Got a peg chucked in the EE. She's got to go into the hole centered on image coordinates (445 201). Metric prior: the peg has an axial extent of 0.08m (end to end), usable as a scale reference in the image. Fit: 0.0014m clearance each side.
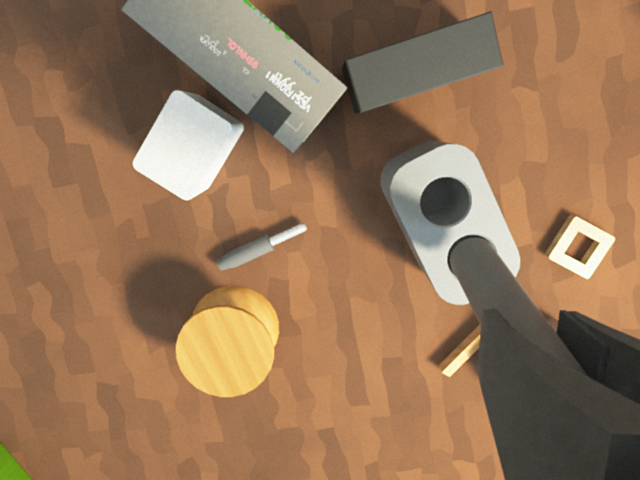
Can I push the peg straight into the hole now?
Not yet. Tilt the peg's back end 9° toward the top of the picture, pivoting on its tip. Move the peg 7.9 mm left and 19.0 mm toward the top of the picture. Then slide it straight in.
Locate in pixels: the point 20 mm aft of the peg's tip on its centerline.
(487, 283)
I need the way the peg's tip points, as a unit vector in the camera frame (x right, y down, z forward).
[0.02, -0.38, 0.92]
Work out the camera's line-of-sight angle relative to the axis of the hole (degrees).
16
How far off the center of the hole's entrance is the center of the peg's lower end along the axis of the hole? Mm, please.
14.4 mm
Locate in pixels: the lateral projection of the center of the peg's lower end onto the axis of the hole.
(454, 208)
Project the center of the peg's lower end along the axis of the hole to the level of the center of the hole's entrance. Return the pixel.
(462, 249)
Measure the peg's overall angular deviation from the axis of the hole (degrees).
10
